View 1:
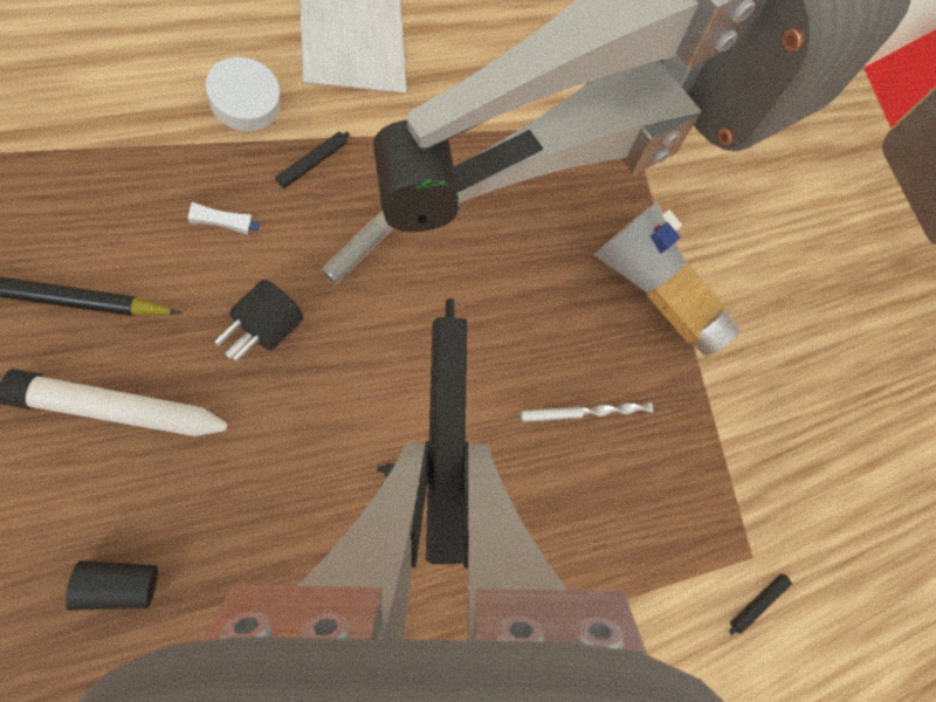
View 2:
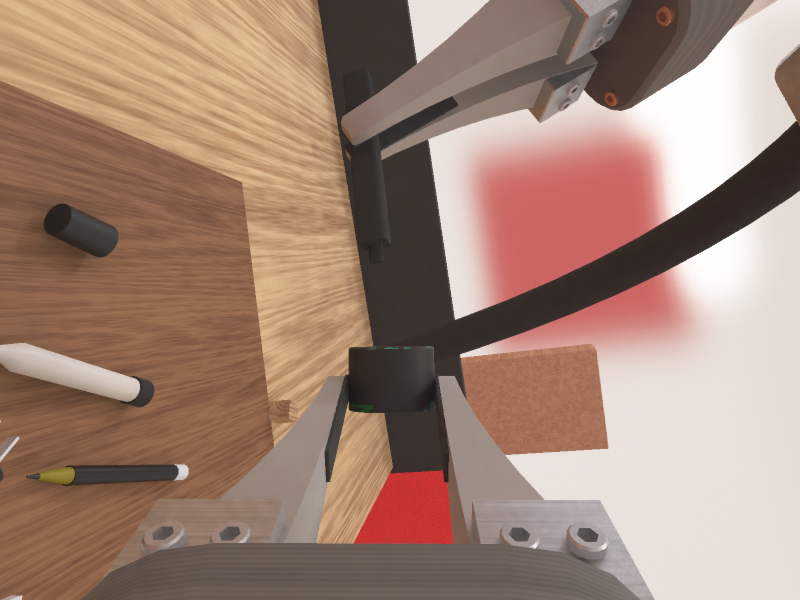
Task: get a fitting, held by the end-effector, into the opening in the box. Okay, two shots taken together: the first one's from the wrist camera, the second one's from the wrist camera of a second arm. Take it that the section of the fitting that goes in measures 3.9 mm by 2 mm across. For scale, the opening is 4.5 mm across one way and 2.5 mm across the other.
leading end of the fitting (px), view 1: (449, 300)
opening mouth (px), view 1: (422, 220)
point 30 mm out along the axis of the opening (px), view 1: (441, 337)
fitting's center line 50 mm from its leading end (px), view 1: (444, 529)
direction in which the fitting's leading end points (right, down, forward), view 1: [0.02, -0.98, 0.19]
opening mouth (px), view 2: (371, 346)
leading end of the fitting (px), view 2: (377, 262)
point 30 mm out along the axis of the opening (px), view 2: (370, 234)
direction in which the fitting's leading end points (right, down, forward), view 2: [0.11, 0.96, -0.25]
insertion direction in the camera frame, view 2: [0.01, 1.00, -0.08]
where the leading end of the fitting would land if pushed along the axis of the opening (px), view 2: (377, 346)
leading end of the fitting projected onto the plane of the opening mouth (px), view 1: (435, 214)
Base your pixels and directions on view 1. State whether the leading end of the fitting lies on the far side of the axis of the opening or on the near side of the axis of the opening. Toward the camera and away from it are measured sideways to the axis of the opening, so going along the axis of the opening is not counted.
near side
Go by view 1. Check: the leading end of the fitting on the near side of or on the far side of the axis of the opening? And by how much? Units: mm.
near side, 2 mm
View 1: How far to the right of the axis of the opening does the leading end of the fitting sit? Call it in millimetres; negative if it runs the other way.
+3
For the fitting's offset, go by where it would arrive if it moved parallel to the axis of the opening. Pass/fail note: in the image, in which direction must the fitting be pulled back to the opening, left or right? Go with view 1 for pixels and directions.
Left
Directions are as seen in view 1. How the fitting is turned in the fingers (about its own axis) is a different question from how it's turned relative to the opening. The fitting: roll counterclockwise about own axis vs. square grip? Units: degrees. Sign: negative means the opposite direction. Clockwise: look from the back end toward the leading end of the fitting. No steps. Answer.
-15
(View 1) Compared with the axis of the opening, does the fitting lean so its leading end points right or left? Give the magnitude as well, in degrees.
right, 10°
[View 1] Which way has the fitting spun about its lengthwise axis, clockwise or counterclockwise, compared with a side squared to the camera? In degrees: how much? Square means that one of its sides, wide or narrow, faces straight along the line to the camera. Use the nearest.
Unclear from this view: somewhere between 40° clockwise and 8° clockwise. A closer look or another angle would help.
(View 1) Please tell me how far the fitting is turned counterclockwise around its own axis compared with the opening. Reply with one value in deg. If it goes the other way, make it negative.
-15
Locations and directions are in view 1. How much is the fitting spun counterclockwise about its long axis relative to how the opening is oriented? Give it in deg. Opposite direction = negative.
-15
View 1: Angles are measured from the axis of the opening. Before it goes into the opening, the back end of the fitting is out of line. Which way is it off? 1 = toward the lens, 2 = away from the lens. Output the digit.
2
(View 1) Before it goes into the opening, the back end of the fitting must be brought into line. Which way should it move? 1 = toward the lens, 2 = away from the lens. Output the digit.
1
